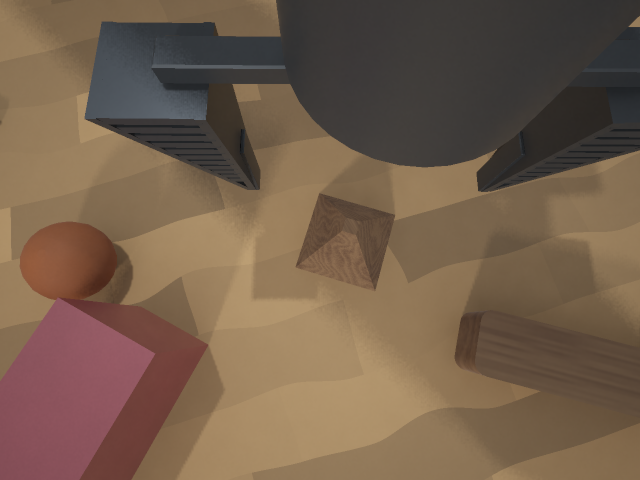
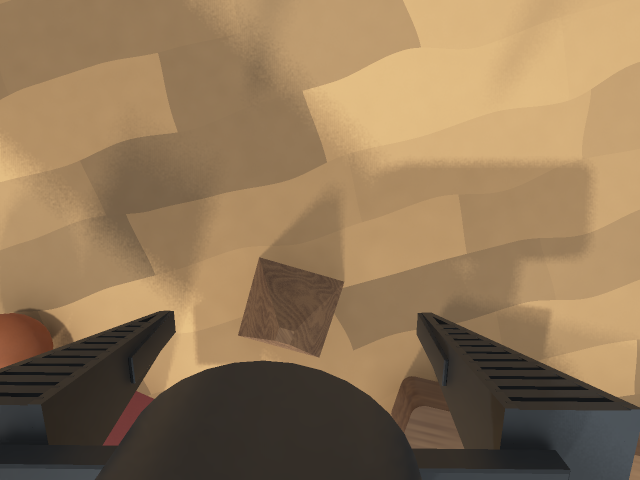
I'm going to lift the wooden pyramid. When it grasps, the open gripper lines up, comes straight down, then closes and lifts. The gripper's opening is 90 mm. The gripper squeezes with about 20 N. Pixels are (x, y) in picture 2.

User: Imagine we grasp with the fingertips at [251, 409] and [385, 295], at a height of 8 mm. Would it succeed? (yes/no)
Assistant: no
